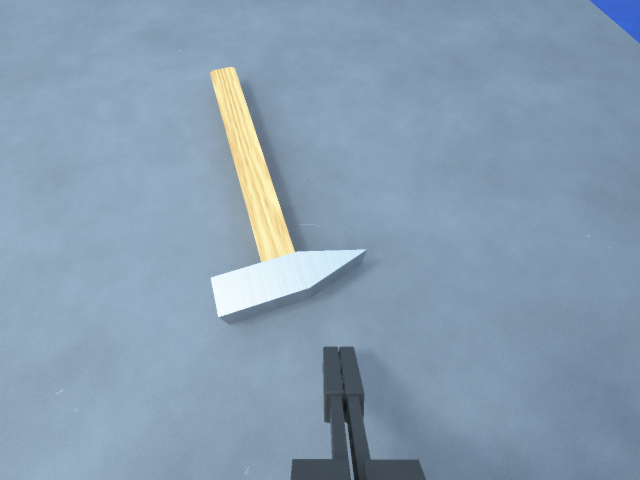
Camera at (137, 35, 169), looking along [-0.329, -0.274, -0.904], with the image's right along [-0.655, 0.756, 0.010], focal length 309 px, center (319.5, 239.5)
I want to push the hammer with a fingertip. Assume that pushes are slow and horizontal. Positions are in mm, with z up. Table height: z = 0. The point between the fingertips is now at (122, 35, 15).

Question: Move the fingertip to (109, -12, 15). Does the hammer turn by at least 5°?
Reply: No
